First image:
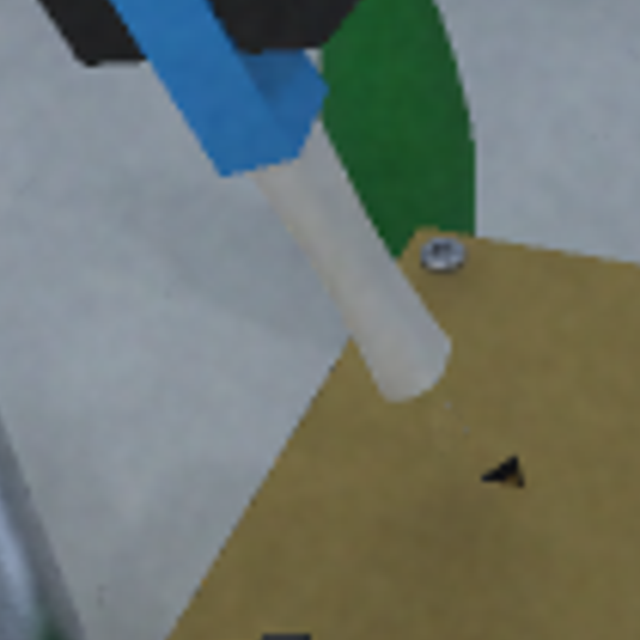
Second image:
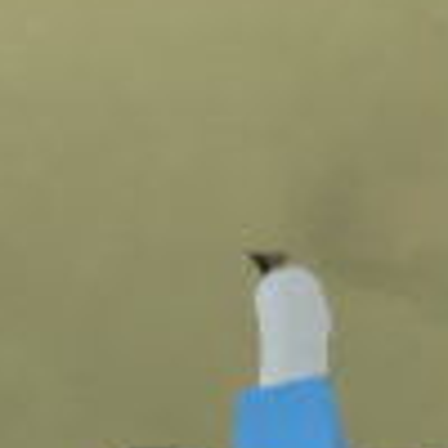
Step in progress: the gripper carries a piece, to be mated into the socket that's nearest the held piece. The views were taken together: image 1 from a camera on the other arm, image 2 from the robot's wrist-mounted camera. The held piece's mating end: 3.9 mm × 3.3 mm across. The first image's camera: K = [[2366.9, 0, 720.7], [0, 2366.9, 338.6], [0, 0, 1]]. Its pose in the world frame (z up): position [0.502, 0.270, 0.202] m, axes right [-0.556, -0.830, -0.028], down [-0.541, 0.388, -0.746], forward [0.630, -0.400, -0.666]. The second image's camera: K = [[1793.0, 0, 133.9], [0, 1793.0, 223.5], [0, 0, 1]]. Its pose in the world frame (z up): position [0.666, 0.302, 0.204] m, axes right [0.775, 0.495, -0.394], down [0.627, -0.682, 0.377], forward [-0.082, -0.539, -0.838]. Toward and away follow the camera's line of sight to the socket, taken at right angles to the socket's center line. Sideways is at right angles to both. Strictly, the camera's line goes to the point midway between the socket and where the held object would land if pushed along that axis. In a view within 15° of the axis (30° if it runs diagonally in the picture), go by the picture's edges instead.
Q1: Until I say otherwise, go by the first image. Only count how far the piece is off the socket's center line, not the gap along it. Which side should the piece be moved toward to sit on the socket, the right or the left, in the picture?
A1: right
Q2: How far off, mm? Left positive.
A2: 4 mm
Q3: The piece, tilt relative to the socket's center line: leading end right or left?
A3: Right
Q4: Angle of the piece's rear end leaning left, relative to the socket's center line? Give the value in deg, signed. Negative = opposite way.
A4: +19
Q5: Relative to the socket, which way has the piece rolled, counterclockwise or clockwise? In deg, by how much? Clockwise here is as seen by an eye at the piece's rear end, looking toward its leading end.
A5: Can't tell exactly from this view: somewhere between 13 degrees clockwise and 23 degrees counterclockwise. I'd look again from closer, or from another side.
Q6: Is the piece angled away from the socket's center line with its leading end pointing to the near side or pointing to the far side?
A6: Near side
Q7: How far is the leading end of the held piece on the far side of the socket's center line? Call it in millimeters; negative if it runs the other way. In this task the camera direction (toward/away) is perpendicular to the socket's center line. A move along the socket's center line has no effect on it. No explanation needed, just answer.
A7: +1
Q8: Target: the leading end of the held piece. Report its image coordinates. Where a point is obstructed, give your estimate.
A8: (460, 442)
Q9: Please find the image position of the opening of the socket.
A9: (506, 473)
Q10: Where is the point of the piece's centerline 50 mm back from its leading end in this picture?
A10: (230, 58)
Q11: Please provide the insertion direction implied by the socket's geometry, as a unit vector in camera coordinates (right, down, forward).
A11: [0.03, 0.75, 0.67]
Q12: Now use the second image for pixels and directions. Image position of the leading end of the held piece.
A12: (291, 274)
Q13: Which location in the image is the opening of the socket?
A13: (269, 265)
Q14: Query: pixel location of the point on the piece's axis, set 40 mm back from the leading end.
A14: (296, 430)
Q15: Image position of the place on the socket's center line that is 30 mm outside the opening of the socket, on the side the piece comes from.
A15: (172, 381)
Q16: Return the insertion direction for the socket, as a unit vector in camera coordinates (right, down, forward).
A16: [0.39, -0.38, 0.84]
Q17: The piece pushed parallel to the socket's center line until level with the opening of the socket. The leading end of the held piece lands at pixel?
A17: (304, 258)
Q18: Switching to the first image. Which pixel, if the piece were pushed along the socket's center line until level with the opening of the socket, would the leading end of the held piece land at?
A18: (464, 473)
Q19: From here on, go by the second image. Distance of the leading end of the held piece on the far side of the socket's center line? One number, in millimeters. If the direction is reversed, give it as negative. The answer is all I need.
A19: -4
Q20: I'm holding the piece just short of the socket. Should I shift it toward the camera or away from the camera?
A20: I should shift it away from the camera.
